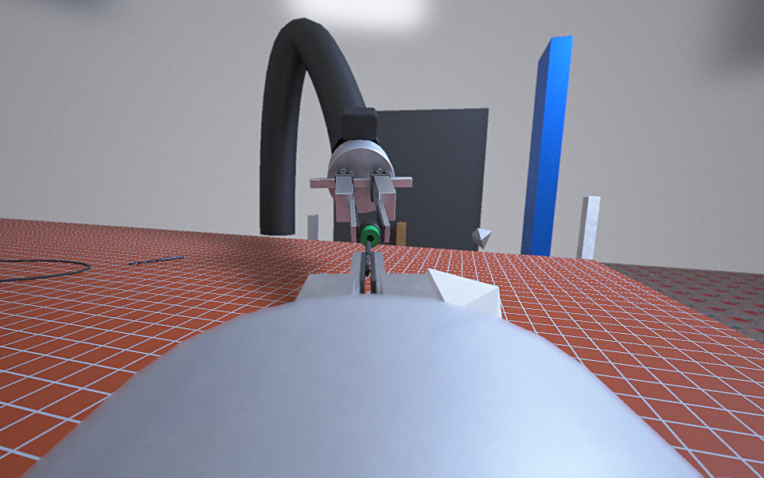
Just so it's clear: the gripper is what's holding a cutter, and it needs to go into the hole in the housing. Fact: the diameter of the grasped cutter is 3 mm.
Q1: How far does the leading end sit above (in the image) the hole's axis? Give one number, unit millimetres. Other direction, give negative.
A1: -0.1

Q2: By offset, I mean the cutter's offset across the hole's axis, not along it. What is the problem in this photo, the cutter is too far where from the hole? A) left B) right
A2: A

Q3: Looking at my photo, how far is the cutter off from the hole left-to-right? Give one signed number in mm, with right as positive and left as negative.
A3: -1.2 mm

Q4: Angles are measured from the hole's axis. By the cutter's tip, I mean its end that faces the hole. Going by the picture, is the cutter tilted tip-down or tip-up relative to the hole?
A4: tip-up

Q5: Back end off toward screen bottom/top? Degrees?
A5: Toward screen bottom, 2°

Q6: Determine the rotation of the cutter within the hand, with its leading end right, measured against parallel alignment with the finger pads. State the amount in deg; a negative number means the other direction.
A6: 0

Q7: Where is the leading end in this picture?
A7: [368, 243]

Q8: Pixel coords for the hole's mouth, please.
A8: [370, 238]

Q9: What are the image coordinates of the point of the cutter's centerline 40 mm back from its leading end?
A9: [367, 266]

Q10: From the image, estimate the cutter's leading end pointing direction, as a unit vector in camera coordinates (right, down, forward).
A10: [-0.03, -0.25, 0.97]

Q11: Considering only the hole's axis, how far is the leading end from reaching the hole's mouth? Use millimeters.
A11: Unclear when looking along the axis: probably 4 to 25 mm. A side view would help.

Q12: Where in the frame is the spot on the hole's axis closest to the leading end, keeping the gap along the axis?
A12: [370, 243]

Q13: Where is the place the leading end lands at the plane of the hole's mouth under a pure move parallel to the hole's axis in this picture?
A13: [368, 238]
